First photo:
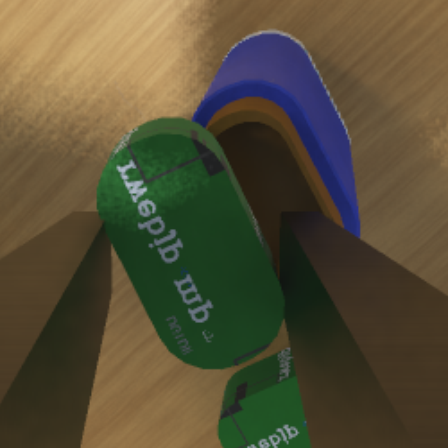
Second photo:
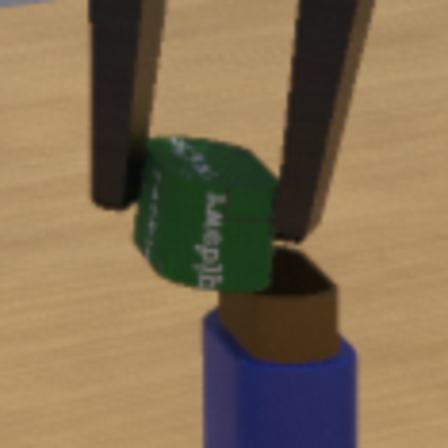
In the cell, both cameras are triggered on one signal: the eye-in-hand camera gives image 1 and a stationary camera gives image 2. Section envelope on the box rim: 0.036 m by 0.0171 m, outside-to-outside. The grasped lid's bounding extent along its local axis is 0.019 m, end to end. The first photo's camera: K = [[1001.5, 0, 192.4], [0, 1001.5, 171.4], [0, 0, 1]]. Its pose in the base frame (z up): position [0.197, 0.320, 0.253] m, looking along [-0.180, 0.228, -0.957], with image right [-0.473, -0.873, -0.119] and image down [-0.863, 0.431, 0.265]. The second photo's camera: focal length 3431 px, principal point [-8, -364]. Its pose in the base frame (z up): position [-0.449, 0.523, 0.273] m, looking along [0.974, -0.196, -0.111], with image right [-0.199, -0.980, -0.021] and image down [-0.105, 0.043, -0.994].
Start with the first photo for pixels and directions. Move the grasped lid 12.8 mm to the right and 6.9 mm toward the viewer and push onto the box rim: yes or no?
No. Tilt the grasped lid's rear end 5 deg to the left and 6 deg away from the viewer, pivoting on its leading end. Turn it 3 deg anticlockwise, as seen from its rear end. Then make that move, and slide it straight on.

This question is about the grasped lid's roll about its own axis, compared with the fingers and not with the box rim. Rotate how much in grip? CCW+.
-25°

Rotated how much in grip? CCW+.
+25°

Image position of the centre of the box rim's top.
[271, 204]

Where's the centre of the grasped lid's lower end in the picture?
[191, 224]

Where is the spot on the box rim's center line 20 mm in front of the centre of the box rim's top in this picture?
[266, 242]

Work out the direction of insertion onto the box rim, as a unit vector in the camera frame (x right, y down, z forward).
[0.12, -0.27, 0.96]

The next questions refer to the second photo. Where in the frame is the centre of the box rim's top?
[277, 271]

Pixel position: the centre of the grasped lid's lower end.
[199, 262]

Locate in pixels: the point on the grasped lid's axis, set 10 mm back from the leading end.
[205, 210]

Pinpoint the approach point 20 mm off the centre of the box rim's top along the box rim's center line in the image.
[275, 167]

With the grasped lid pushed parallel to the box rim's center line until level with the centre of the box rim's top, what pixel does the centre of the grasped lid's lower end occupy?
[199, 272]

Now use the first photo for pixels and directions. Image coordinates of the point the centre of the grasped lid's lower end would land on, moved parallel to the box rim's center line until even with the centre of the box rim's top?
[193, 221]

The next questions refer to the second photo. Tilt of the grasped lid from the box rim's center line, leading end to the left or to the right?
Left

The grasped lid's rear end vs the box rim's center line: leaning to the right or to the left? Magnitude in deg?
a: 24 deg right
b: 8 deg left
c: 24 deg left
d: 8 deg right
d

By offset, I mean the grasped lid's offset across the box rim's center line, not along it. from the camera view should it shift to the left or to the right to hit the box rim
to the right
